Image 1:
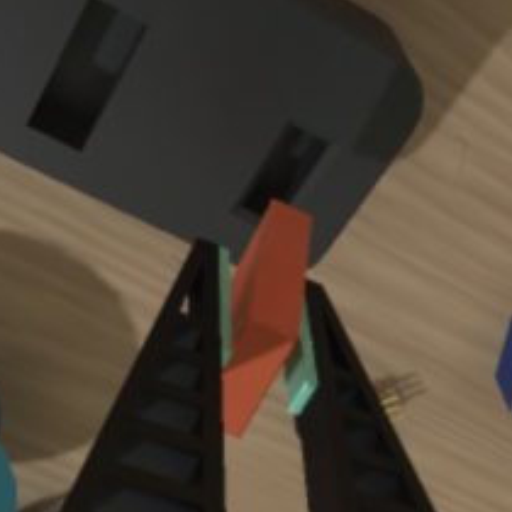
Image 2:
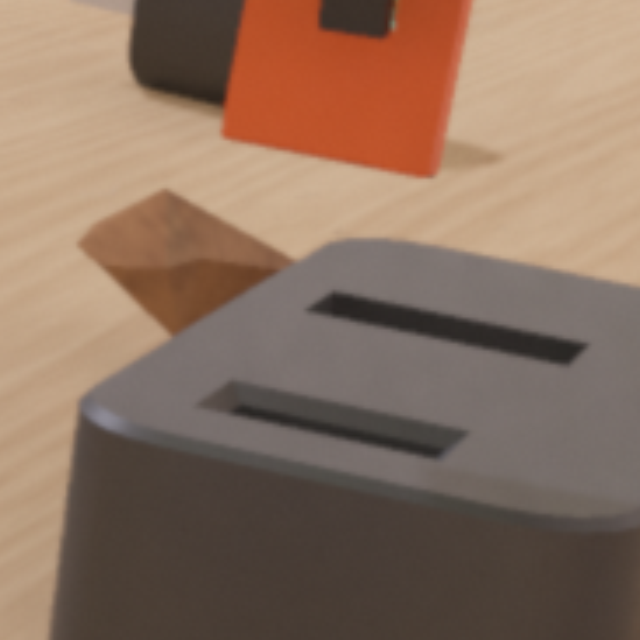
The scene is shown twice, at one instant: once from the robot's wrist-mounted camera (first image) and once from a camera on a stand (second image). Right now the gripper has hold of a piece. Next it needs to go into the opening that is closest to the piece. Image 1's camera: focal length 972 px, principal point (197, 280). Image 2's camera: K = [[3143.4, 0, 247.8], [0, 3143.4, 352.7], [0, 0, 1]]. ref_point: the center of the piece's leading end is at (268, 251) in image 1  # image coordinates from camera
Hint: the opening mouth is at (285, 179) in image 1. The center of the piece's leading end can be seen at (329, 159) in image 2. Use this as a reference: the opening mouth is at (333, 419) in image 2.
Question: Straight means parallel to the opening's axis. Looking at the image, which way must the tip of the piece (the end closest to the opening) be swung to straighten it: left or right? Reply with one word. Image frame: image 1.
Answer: left
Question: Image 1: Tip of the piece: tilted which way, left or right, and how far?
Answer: 7° to the right
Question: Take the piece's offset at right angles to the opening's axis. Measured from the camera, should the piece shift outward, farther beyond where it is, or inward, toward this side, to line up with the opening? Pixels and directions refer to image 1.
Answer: Inward
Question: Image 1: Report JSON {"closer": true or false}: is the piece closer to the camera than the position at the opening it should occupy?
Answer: {"closer": false}
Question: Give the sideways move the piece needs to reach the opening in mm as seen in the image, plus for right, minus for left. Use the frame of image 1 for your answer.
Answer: +4 mm
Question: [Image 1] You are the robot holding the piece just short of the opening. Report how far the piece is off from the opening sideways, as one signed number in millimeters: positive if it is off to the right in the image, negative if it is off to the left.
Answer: -4 mm
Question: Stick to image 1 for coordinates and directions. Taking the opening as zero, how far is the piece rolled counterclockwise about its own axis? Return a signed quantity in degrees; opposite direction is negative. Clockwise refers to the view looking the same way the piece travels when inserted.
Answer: 6
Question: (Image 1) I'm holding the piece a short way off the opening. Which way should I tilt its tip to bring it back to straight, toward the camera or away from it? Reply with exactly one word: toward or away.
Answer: toward
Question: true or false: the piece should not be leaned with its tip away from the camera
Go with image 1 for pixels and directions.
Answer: true
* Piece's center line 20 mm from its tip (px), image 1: (256, 316)
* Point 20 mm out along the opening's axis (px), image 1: (294, 239)
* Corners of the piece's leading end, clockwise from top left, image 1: (273, 197), (312, 215), (264, 303), (227, 286)
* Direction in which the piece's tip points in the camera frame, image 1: [0.15, -0.45, 0.88]
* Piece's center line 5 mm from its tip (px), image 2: (341, 94)
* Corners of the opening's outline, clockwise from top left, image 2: (215, 406), (243, 386), (450, 432), (428, 452)
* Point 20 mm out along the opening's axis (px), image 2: (371, 166)
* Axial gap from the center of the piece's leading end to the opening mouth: 20 mm
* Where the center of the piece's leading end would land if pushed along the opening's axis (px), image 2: (293, 402)
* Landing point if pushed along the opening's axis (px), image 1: (262, 192)
